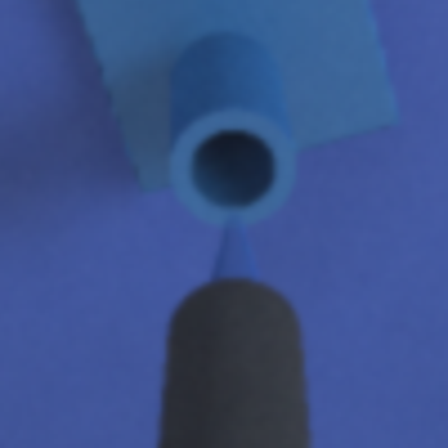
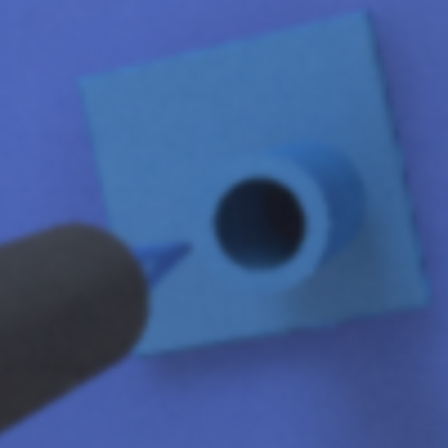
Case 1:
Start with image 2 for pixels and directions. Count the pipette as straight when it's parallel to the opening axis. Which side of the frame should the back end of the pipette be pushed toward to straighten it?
Right
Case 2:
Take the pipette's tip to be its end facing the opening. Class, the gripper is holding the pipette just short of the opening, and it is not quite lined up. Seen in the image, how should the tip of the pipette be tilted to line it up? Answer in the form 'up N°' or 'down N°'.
down 2°
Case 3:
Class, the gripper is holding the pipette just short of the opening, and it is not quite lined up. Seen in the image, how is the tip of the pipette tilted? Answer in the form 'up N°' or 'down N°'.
up 2°
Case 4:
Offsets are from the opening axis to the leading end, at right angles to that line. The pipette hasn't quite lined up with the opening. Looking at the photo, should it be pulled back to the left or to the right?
It should be pulled back to the right.
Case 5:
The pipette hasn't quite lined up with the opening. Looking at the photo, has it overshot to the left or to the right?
It has overshot to the left.
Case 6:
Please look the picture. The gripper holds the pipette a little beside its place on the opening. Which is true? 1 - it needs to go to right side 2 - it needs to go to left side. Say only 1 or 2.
1
